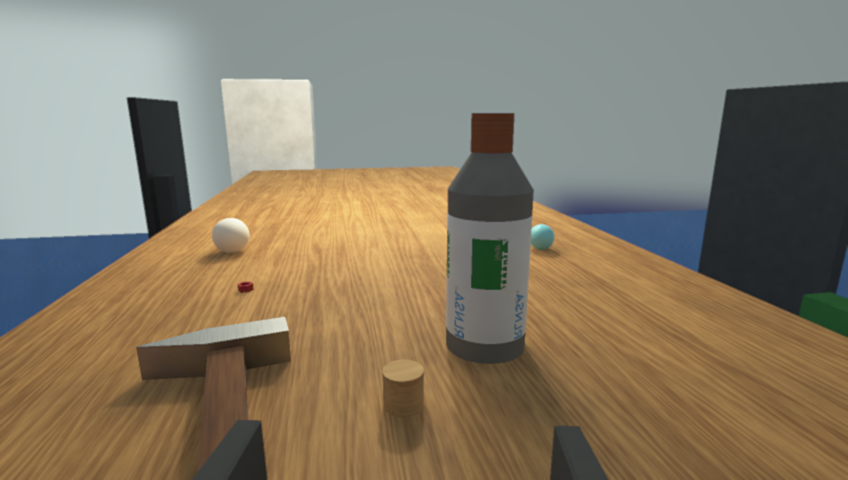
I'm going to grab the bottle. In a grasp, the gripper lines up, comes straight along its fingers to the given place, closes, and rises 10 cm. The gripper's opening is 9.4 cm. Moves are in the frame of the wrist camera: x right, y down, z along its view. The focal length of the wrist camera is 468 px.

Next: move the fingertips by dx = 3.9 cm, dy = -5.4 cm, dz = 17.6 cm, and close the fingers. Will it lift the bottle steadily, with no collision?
Yes.

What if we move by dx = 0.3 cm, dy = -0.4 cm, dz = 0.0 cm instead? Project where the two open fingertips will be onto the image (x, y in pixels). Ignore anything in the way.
[274, 438] and [561, 443]

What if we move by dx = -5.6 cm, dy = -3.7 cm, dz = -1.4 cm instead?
[62, 348] and [373, 353]
